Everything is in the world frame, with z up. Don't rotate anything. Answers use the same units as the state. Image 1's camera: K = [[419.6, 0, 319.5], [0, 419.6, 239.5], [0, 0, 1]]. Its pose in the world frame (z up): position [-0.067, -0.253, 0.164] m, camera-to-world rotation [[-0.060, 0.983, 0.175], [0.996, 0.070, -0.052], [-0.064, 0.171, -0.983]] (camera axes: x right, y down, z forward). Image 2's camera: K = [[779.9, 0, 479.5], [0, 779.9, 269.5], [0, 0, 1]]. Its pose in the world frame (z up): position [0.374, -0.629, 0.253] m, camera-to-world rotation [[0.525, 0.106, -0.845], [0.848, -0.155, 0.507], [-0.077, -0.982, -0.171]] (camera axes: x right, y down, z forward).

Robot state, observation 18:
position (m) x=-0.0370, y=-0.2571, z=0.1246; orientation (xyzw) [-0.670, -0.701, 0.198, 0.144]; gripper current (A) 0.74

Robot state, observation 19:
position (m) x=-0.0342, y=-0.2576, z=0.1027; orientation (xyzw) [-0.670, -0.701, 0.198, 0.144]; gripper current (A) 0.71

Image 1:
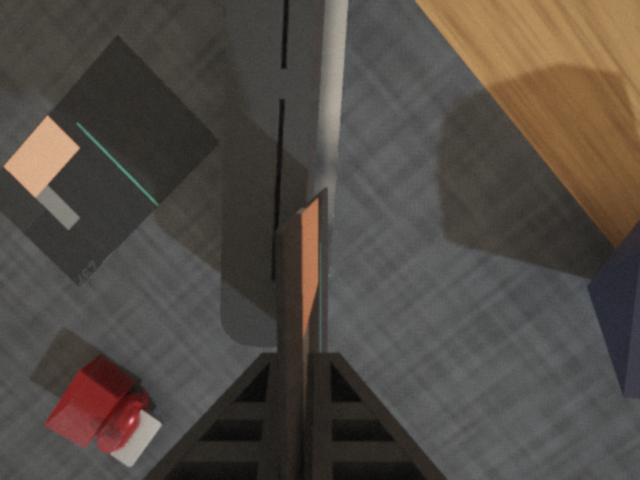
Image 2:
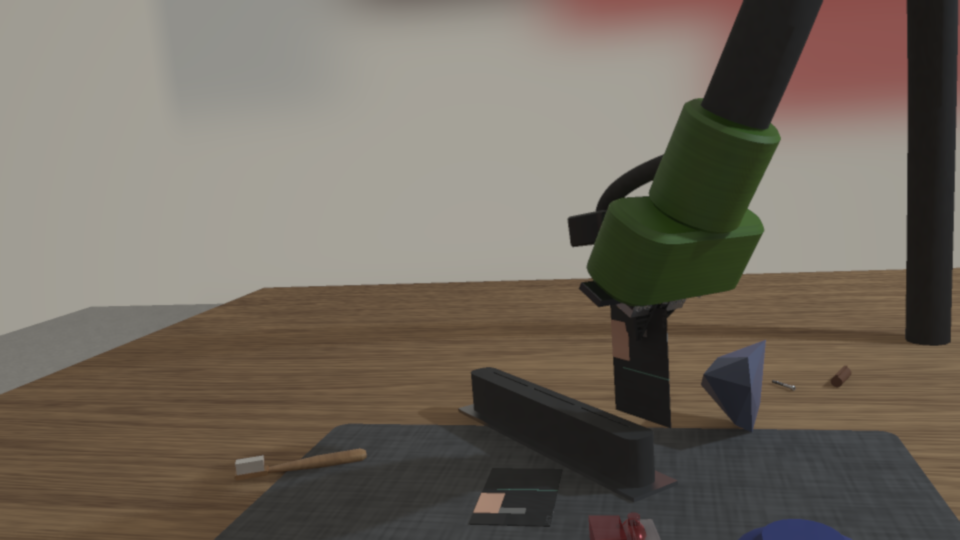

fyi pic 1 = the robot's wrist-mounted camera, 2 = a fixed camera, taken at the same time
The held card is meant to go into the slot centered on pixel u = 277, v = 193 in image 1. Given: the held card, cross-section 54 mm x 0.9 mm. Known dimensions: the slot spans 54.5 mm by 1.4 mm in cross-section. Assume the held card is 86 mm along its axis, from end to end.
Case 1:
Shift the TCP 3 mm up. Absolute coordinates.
x=-0.0342, y=-0.2576, z=0.1057
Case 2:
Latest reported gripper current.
0.71 A
